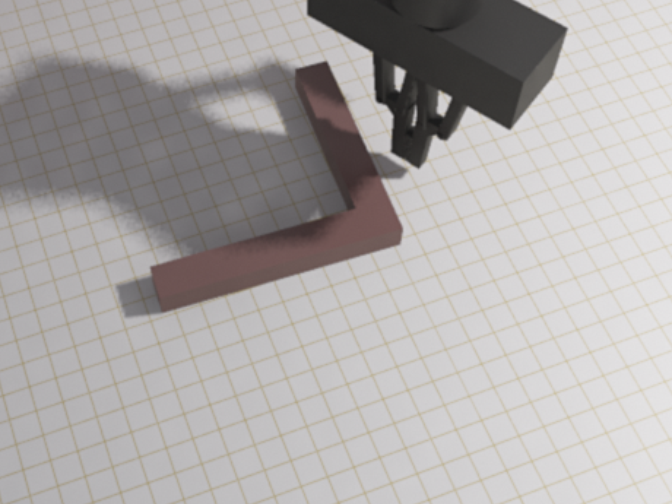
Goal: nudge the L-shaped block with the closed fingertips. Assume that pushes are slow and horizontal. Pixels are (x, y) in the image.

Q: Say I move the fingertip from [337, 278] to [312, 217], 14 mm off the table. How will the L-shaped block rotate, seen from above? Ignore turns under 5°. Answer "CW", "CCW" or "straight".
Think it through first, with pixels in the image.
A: In the image, it goes mostly up.
The center of mass is at [305, 204].
The push's line passes through the center of mass.
Pushing up, through the center of mass, slides it with almost no turn.
Answer: straight
